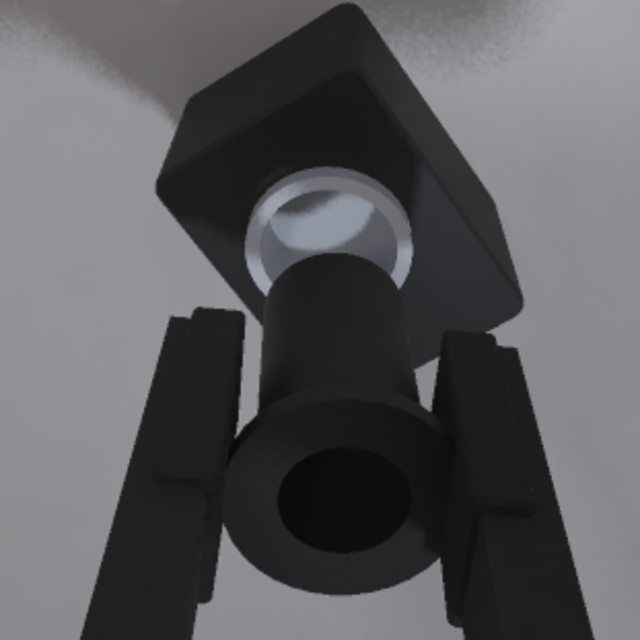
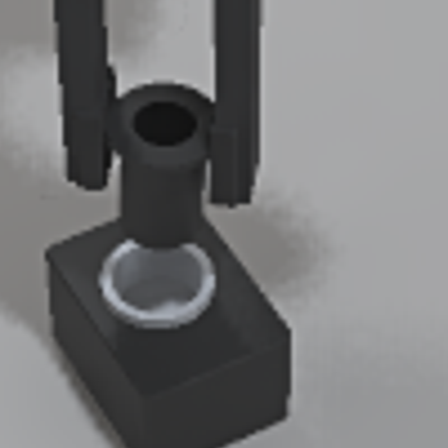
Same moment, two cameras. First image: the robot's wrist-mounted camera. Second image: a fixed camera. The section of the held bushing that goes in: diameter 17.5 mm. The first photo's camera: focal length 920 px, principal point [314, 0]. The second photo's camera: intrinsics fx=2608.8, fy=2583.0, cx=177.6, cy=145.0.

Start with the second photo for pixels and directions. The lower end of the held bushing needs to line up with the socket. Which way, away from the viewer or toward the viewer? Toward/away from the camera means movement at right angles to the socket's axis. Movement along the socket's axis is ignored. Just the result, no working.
Toward

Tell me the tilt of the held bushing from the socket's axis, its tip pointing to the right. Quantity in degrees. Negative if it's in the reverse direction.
-2.7

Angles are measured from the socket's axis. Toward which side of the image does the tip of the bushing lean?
Left

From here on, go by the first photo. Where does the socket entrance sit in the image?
[328, 251]

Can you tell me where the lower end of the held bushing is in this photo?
[333, 313]

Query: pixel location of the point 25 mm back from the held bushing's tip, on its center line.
[342, 471]

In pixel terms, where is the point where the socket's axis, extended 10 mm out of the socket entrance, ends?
[327, 294]

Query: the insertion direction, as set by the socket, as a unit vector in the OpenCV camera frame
[0.03, -0.31, 0.95]

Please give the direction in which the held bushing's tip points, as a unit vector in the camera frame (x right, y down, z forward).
[-0.02, -0.30, 0.95]

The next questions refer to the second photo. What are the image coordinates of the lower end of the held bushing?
[161, 219]

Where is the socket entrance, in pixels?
[157, 277]

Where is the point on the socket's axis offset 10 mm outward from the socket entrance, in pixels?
[156, 246]

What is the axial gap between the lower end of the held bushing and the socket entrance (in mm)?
16.5 mm

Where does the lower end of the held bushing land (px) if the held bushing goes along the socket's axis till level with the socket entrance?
[162, 270]

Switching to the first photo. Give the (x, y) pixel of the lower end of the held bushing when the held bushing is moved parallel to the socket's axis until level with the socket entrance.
[335, 239]

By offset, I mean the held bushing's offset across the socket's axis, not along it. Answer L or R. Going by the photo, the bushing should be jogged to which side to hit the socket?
L

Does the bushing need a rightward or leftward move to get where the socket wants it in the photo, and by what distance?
Leftward, 0.9 mm
